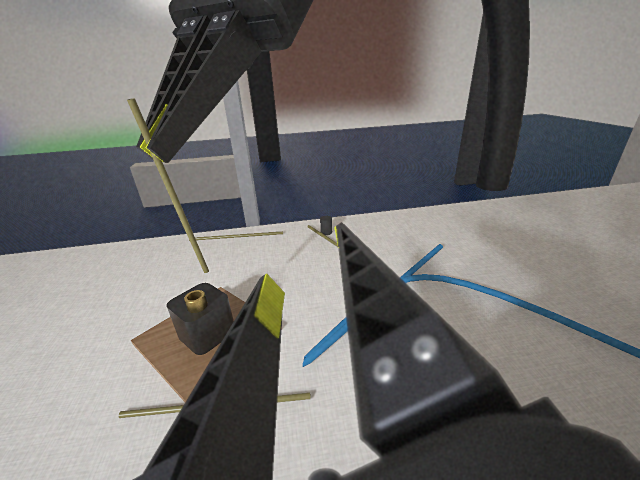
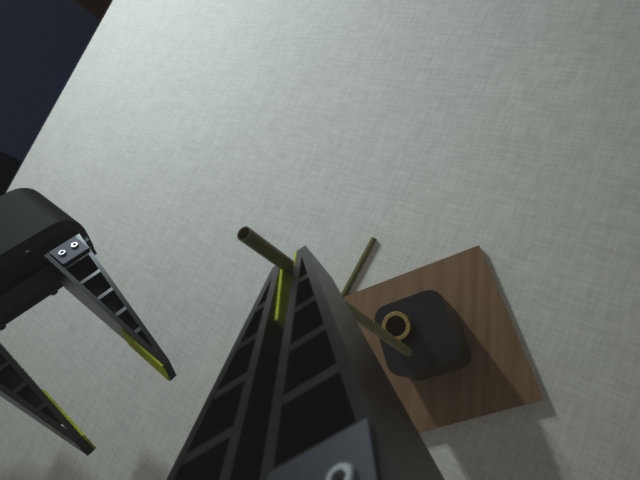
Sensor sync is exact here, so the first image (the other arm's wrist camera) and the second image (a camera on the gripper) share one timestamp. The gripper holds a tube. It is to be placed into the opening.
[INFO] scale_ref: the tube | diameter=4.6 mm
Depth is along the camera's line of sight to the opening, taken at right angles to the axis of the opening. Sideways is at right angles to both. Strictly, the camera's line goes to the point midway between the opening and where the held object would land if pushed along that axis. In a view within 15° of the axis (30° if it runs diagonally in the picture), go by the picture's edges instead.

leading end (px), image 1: [206, 271]
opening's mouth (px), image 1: [194, 295]
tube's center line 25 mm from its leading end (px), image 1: [196, 248]
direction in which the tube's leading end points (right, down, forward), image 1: [0.12, 0.81, 0.58]
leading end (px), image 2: [407, 352]
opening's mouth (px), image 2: [395, 326]
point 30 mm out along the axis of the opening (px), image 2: [376, 315]
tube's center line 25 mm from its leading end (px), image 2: [389, 339]
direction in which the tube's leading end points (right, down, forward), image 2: [0.48, 0.43, 0.77]
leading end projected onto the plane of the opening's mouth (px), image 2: [414, 355]
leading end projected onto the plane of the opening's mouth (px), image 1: [209, 283]

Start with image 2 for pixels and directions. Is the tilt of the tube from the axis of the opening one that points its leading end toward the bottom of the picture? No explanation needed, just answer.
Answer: yes

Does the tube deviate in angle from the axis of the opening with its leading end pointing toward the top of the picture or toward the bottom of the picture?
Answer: down

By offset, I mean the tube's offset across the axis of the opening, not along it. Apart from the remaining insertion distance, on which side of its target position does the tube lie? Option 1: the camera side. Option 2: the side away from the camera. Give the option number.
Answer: 1

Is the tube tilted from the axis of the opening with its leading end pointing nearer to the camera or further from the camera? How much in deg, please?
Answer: 6° nearer

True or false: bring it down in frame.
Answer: False

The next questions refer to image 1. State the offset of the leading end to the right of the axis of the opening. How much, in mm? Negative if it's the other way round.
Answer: 14.3

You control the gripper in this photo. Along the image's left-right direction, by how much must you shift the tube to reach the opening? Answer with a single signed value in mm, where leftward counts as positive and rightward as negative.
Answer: +14.3 mm
